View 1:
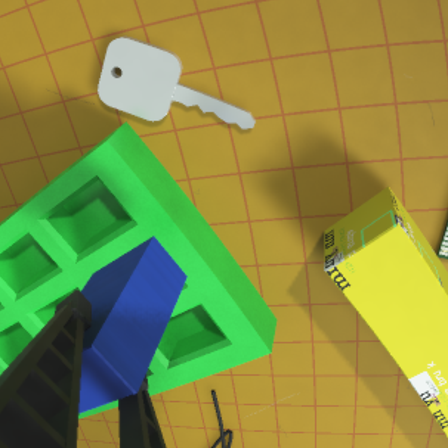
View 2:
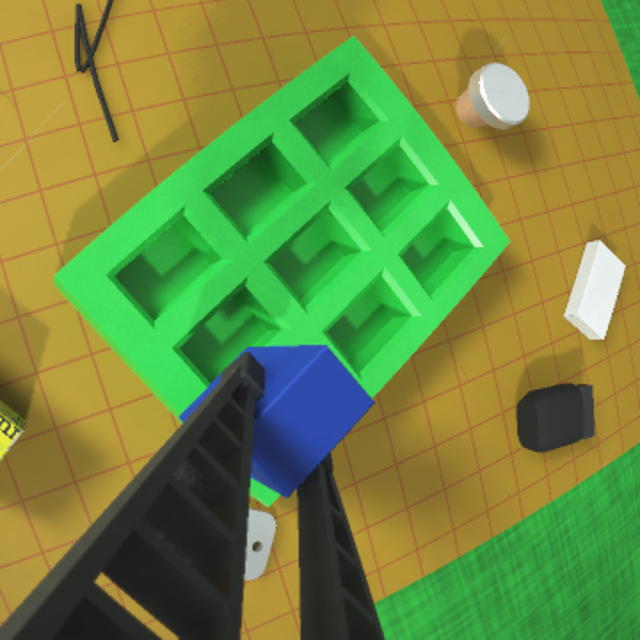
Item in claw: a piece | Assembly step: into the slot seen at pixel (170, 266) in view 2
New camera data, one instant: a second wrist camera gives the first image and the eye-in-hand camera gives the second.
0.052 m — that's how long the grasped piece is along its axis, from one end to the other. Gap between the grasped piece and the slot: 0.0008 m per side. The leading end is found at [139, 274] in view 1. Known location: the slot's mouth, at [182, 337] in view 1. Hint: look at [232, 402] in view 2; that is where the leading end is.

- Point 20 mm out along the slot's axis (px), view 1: [169, 372]
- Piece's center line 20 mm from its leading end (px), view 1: [118, 310]
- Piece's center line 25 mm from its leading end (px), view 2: [262, 410]
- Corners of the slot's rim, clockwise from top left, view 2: [114, 275], [185, 213], [224, 258], [155, 320]
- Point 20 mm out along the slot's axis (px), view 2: [184, 256]
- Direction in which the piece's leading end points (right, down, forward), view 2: [-0.27, -0.03, 0.96]
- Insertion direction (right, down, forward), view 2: [-0.27, -0.03, 0.96]
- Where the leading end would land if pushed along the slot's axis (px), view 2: [214, 398]
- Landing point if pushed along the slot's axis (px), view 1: [155, 243]
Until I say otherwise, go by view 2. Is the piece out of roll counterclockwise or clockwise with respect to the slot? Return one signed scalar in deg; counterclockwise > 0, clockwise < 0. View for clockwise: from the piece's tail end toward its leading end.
1
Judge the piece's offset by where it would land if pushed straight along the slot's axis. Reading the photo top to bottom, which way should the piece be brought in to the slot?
Toward the top
